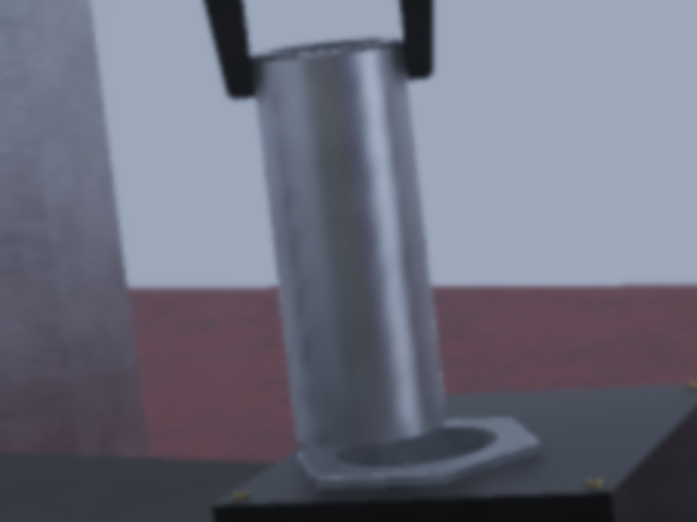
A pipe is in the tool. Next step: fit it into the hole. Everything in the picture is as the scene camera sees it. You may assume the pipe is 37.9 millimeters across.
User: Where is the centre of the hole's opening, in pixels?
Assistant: [417, 446]

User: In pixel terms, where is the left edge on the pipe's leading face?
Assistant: [296, 437]

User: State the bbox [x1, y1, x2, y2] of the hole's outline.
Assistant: [337, 426, 497, 467]

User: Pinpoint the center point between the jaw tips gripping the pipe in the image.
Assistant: [331, 87]

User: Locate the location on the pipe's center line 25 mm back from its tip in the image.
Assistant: [360, 331]

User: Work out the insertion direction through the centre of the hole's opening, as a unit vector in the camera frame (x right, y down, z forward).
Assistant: [0.10, 0.99, 0.14]

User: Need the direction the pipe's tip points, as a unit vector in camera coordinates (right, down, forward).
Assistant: [0.10, 0.99, 0.14]

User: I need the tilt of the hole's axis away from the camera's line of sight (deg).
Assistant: 77°

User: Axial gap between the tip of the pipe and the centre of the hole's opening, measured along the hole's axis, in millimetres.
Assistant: 4.6 mm

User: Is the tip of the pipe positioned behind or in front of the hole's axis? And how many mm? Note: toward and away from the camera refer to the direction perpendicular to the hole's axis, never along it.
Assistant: Hard to tell from this view: probably between 3.0 mm in front and 12.0 mm behind. A closer look or another angle would help.

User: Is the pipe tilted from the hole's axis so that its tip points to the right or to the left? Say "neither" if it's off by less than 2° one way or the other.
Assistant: neither
